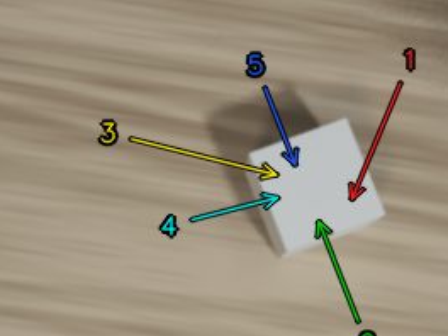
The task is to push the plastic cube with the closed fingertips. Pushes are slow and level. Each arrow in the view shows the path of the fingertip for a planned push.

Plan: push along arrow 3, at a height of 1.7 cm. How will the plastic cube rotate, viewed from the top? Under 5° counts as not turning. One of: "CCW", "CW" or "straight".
CW
